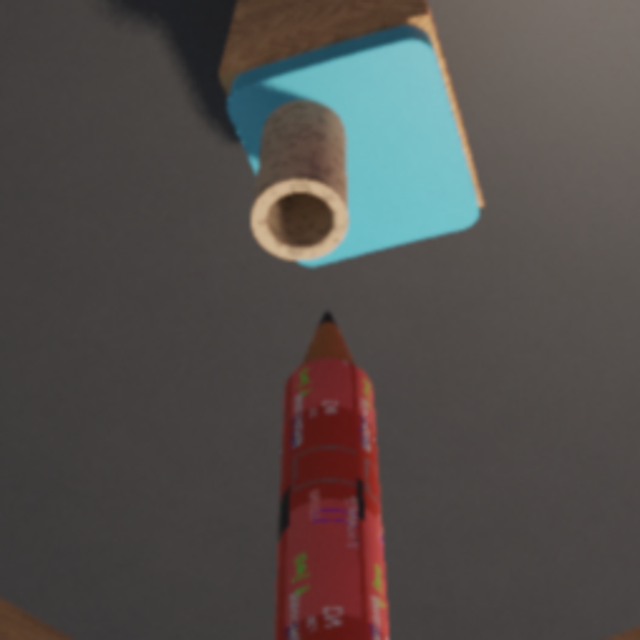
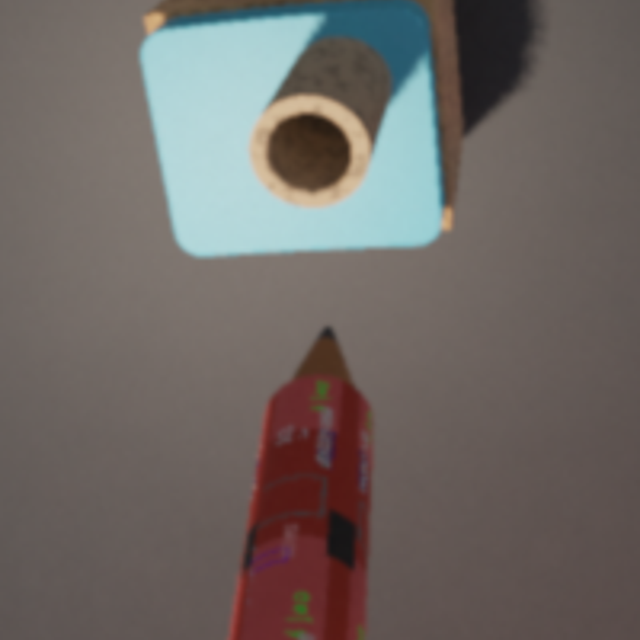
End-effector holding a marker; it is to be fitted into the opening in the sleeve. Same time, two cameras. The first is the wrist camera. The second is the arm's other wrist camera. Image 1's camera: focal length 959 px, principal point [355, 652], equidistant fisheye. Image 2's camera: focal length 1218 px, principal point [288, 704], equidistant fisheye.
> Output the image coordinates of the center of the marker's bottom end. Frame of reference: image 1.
[327, 314]

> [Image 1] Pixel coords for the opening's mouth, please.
[300, 221]

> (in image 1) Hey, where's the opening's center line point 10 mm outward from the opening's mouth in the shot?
[299, 239]

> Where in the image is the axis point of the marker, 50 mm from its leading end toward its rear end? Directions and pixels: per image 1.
[329, 454]

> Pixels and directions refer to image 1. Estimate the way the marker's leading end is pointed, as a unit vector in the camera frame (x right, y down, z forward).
[-0.03, -0.79, 0.61]

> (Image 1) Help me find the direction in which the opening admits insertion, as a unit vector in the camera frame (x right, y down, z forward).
[-0.02, -0.84, 0.54]

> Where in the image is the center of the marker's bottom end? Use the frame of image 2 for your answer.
[328, 329]

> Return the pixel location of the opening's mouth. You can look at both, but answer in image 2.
[309, 153]

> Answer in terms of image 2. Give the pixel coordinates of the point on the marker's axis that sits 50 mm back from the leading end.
[312, 490]

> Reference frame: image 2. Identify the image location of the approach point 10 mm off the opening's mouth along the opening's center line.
[302, 167]

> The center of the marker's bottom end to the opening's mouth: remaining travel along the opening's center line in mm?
66 mm

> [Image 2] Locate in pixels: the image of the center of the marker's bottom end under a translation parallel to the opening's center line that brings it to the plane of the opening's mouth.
[366, 199]

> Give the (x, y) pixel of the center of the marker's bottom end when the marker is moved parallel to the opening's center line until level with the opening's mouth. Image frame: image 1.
[327, 176]

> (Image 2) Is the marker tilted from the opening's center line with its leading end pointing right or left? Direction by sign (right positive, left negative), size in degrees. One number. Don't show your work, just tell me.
-5

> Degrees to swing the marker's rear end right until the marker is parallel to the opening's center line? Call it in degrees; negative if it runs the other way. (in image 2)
-5

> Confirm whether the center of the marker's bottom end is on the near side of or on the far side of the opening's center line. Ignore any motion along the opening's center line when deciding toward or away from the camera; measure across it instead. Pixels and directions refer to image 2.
far side
